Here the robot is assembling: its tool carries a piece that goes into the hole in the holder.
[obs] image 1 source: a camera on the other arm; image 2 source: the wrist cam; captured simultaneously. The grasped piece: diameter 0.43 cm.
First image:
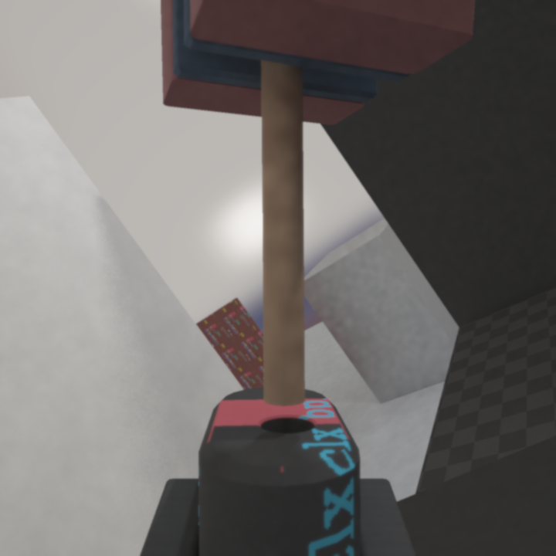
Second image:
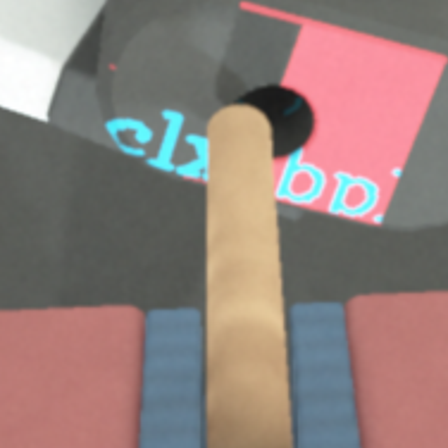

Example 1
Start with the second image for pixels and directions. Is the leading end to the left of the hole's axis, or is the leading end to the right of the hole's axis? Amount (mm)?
Left, 2.3 mm

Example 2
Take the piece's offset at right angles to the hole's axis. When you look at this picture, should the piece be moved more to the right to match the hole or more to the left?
right

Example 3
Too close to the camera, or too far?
Too close.

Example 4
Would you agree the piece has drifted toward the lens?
Yes

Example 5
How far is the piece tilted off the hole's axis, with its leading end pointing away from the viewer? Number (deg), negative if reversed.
0.0
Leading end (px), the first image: (284, 400)
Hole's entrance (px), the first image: (287, 423)
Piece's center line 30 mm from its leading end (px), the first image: (282, 108)
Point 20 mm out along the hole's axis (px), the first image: (286, 240)
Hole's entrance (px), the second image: (272, 124)
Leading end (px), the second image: (238, 133)
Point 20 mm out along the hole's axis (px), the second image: (284, 293)
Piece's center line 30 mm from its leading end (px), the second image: (249, 426)
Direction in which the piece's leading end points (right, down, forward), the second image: [-0.08, -0.48, 0.87]
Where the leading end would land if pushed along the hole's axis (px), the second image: (237, 109)
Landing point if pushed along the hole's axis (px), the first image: (284, 431)

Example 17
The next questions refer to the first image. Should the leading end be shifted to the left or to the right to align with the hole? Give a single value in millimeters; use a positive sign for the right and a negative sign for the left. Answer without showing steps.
0.3

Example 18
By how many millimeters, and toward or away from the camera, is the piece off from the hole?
2.7 mm toward the camera.

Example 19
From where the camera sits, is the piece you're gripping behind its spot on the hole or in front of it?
In front
